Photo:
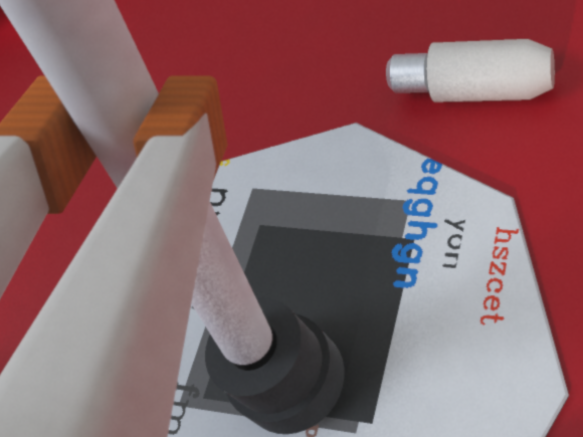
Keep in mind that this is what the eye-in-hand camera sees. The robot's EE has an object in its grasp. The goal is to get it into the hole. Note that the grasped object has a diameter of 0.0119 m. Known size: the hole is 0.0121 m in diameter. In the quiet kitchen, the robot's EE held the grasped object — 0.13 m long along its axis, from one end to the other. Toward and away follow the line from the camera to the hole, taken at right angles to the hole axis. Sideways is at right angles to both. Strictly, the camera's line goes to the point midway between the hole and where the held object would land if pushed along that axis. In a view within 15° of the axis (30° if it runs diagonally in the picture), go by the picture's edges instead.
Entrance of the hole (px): x=252, y=345
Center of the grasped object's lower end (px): x=246, y=339
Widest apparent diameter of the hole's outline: 54 px
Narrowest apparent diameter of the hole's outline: 44 px
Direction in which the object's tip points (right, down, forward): [0.00, 0.55, 0.84]
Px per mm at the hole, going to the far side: 3.6
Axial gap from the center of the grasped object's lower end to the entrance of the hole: 3.8 mm
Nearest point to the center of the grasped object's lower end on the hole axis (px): x=246, y=339
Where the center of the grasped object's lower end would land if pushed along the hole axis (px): x=252, y=345
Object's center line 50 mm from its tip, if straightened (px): x=140, y=249
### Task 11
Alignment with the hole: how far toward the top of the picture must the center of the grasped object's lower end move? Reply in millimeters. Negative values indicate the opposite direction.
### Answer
0.0
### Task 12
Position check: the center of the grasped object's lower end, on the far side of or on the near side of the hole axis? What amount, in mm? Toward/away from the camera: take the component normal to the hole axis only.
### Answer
0.0 mm
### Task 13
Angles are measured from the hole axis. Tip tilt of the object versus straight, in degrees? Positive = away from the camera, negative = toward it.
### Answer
+8°
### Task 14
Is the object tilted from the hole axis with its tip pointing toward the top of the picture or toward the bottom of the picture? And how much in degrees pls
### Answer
Down, 8°
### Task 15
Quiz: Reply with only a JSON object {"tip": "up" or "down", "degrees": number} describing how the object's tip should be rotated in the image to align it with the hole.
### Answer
{"tip": "up", "degrees": 8}
